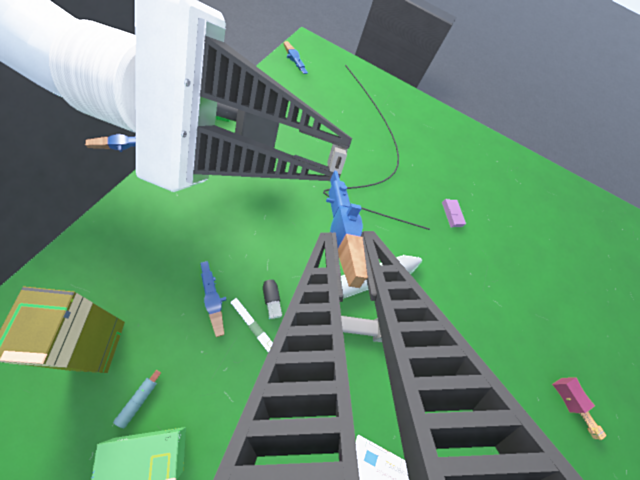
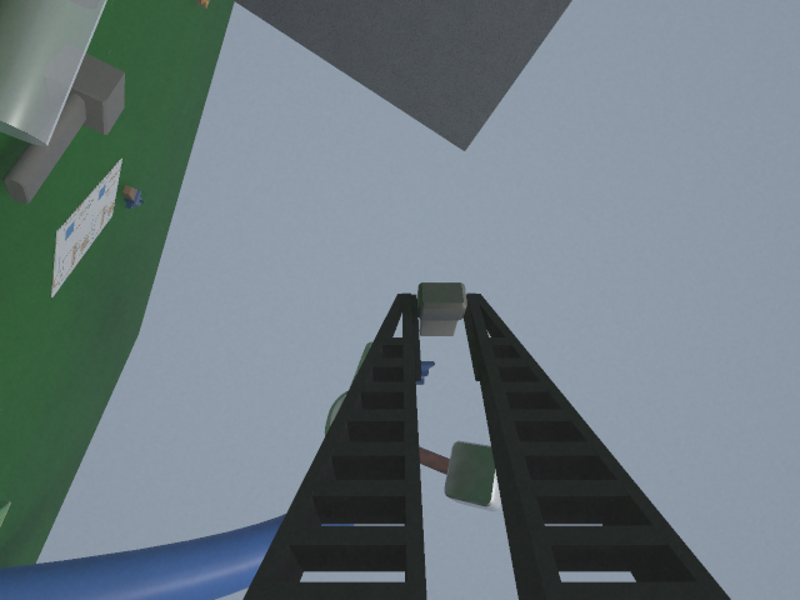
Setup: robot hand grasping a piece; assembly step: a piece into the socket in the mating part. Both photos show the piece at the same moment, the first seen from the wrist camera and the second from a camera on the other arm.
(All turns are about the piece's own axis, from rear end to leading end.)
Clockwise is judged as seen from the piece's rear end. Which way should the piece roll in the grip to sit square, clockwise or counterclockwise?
counterclockwise
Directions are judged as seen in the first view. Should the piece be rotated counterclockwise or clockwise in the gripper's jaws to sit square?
counterclockwise
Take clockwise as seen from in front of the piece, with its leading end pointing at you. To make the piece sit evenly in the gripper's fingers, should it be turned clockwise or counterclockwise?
clockwise
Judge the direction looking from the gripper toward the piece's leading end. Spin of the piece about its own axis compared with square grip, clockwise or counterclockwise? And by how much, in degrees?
20° clockwise
